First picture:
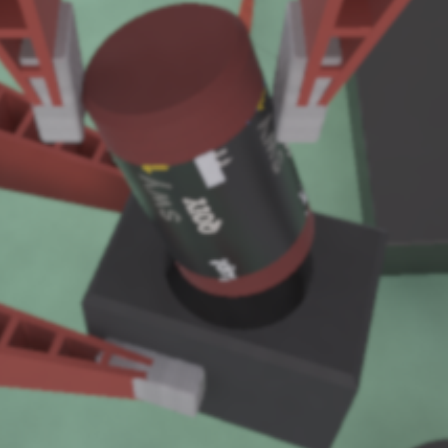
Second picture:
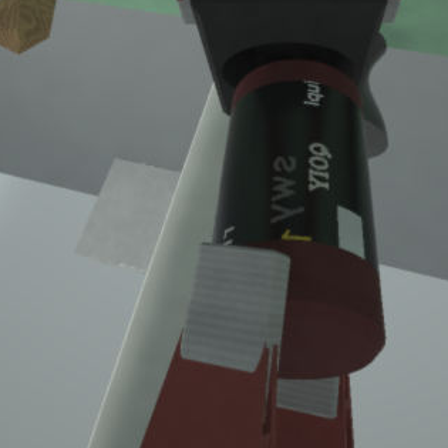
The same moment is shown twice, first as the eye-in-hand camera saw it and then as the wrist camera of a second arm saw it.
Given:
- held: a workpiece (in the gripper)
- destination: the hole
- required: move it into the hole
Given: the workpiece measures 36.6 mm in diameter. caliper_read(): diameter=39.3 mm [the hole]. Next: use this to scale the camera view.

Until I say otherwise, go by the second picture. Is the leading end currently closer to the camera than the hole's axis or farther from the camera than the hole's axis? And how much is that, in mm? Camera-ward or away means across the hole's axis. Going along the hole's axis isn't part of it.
farther, 1 mm

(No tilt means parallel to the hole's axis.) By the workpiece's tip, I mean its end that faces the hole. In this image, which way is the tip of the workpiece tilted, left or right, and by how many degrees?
Right, 2 degrees

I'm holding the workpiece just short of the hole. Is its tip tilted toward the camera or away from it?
Away from the camera.

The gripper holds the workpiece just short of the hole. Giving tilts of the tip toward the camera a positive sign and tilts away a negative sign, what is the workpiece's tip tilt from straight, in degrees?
-19°

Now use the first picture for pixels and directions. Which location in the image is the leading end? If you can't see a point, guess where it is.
[244, 237]

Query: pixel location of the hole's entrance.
[237, 261]

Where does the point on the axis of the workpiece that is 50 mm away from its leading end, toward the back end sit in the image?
[181, 102]

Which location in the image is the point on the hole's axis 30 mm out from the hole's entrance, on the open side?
[245, 194]

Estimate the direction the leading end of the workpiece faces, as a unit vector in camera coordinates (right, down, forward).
[0.36, 0.65, 0.67]

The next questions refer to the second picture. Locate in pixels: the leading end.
[297, 100]

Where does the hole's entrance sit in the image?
[288, 74]

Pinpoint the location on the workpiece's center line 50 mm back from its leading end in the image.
[292, 278]

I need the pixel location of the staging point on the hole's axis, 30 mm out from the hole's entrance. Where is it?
[289, 177]

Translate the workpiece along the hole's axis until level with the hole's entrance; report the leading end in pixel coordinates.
[296, 75]

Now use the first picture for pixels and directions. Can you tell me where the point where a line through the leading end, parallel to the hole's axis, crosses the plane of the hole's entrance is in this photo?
[242, 254]
